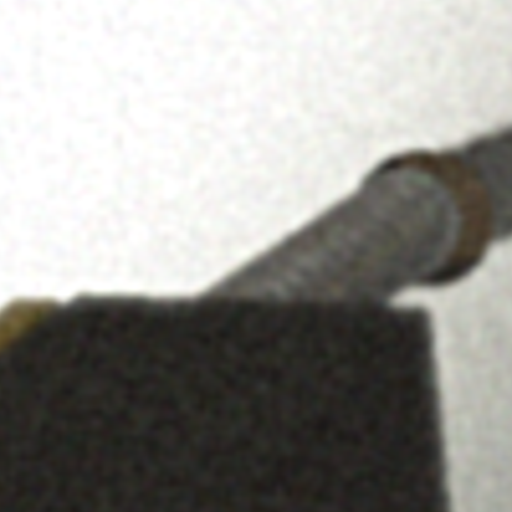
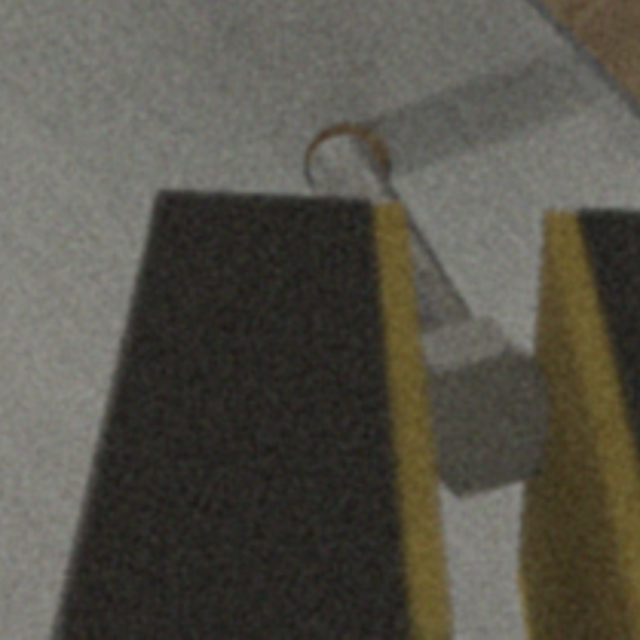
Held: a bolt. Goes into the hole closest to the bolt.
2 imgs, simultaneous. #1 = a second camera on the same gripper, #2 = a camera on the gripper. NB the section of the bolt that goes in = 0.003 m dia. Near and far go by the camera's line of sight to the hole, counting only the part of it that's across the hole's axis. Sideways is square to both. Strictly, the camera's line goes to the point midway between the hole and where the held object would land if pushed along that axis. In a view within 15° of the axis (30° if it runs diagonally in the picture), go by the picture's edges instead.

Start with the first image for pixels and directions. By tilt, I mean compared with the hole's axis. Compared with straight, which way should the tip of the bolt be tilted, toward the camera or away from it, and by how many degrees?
Toward the camera, 9°
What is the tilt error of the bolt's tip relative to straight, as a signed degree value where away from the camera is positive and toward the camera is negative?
+9°
